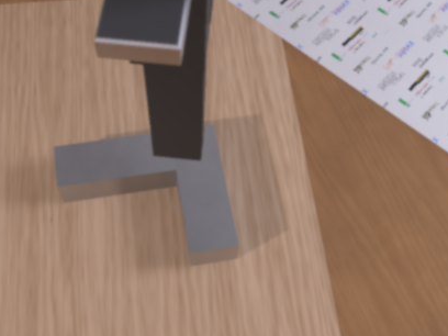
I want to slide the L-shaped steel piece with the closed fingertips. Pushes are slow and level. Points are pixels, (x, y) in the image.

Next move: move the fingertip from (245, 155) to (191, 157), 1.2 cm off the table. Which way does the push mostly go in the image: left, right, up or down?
left

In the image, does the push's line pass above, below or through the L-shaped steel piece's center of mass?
Above it

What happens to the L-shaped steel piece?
It slides, and turns counterclockwise by about 10° (seen from above).
